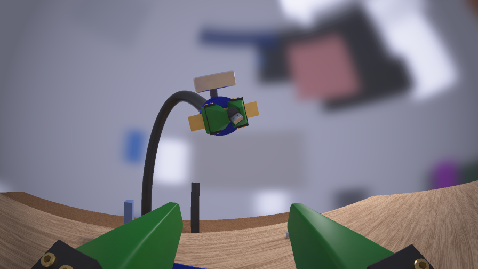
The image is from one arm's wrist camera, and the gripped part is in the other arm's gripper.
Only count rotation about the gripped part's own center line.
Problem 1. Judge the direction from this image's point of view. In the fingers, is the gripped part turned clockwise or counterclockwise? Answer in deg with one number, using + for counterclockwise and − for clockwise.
+26
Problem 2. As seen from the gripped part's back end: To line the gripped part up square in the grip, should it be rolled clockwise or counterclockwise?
Counterclockwise
